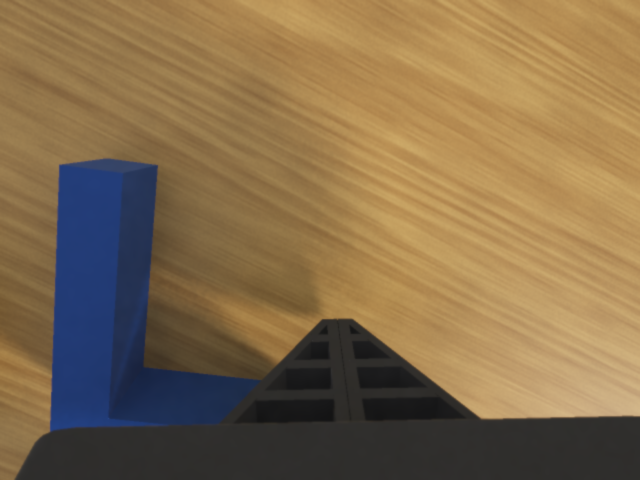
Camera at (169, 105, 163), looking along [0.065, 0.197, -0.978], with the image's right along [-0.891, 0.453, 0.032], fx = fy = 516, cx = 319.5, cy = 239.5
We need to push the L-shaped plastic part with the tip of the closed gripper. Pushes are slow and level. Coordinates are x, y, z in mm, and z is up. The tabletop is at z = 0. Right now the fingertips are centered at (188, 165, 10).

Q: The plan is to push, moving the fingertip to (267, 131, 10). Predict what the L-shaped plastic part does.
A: It slides along with almost no turn.
